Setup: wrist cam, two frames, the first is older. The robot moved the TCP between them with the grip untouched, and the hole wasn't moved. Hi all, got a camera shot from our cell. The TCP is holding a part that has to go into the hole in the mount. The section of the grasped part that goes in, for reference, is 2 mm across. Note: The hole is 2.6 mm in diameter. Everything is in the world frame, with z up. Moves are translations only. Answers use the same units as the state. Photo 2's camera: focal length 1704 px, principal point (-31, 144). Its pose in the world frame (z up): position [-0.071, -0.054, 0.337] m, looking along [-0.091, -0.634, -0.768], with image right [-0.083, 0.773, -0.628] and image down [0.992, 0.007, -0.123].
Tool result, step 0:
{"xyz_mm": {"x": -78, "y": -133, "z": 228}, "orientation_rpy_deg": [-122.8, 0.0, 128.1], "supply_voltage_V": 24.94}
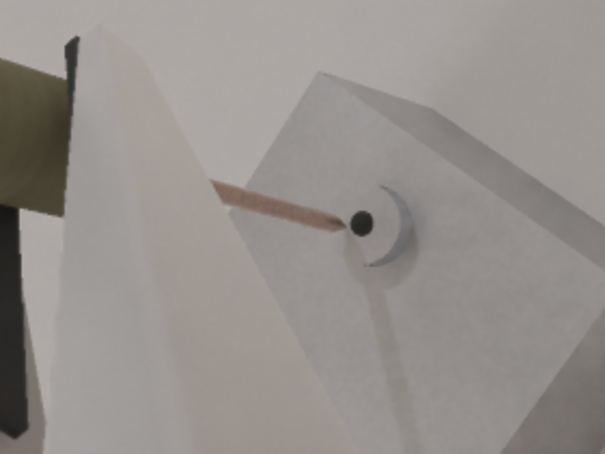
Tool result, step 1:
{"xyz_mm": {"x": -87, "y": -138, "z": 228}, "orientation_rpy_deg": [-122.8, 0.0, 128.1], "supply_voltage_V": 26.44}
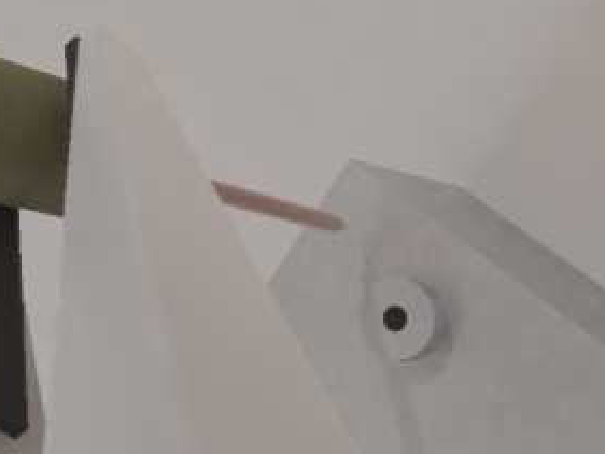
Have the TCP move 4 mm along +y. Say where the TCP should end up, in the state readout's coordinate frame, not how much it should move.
{"x": -87, "y": -134, "z": 228}
